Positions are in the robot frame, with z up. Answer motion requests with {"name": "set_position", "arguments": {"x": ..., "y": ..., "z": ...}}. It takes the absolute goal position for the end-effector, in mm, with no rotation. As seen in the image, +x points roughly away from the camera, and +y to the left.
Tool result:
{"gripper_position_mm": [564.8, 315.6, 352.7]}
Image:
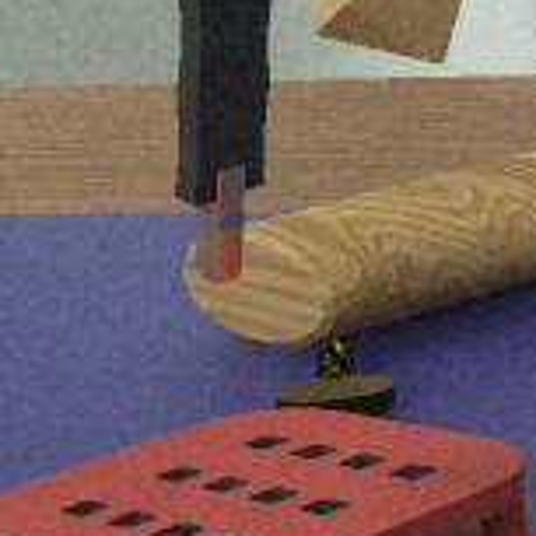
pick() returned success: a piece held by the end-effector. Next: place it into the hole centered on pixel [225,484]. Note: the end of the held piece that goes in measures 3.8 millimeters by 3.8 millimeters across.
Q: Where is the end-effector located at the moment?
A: [564.8, 315.6, 352.7]
